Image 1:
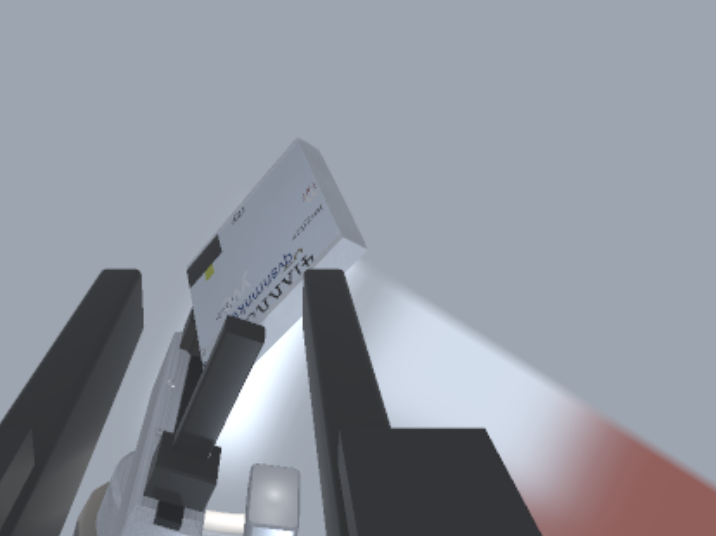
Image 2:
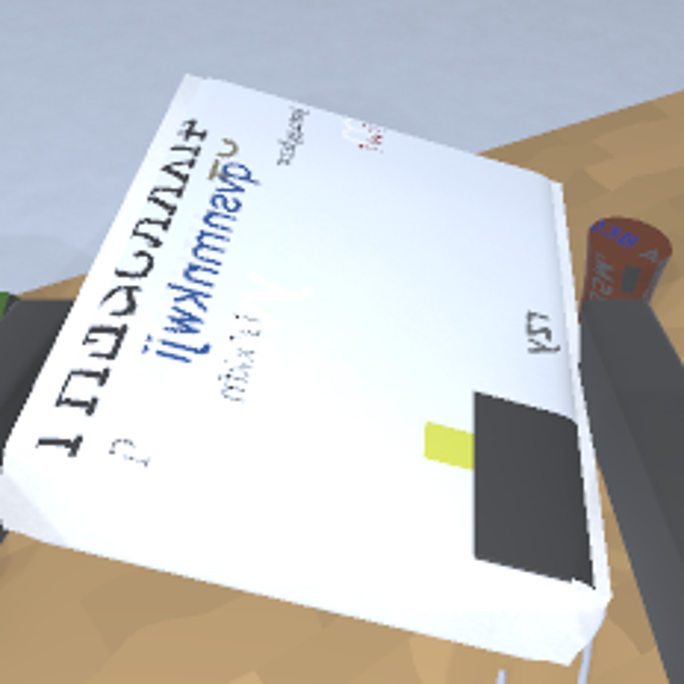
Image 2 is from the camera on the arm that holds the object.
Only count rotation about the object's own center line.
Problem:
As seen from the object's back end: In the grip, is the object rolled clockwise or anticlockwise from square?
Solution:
Clockwise
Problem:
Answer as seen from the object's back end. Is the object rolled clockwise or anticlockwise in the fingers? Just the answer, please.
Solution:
Clockwise
